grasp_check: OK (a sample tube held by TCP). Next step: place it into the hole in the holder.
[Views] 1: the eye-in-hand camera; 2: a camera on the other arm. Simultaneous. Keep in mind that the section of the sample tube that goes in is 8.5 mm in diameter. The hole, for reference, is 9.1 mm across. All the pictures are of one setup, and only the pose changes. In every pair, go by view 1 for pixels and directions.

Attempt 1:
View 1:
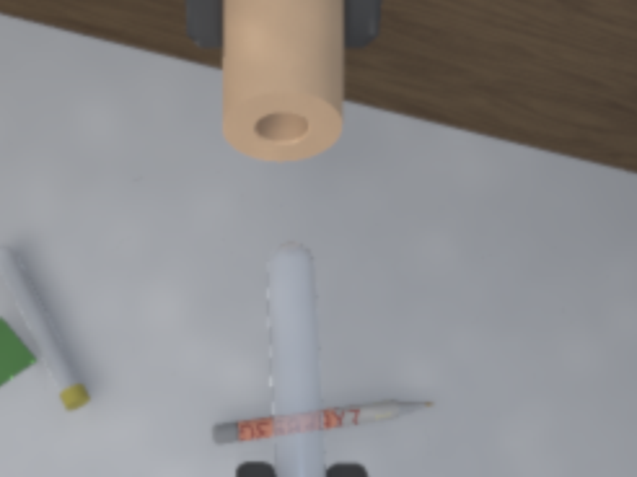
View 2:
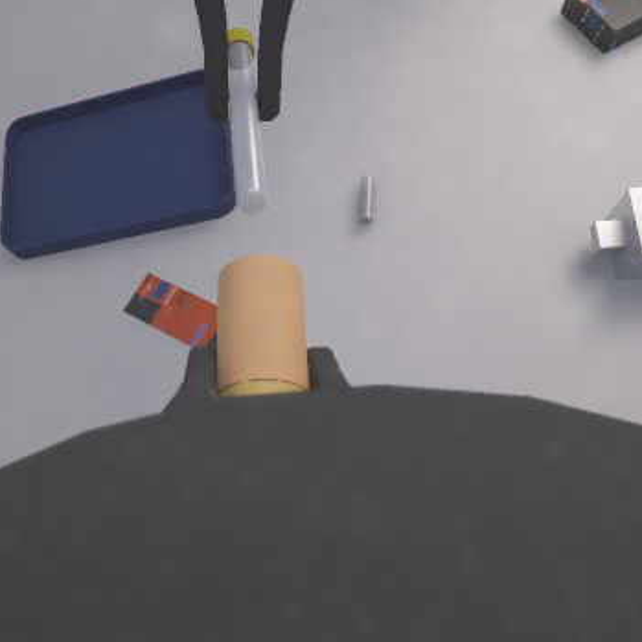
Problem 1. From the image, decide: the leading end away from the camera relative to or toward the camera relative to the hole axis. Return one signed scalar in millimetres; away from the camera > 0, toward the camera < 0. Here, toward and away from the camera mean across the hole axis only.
-1
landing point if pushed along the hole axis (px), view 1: (290, 126)

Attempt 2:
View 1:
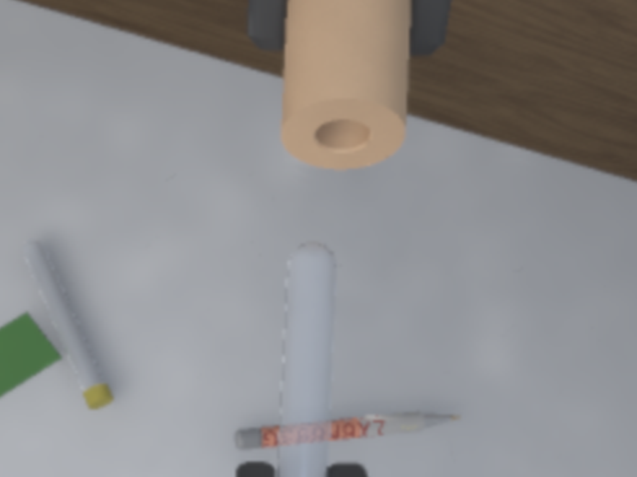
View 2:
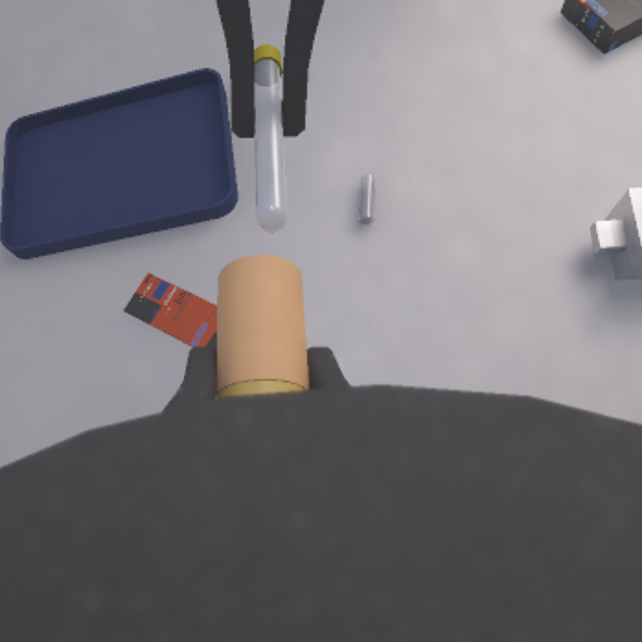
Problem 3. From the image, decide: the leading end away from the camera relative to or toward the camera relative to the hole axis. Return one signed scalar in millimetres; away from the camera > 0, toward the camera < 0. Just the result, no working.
2
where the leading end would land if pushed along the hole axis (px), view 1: (318, 142)
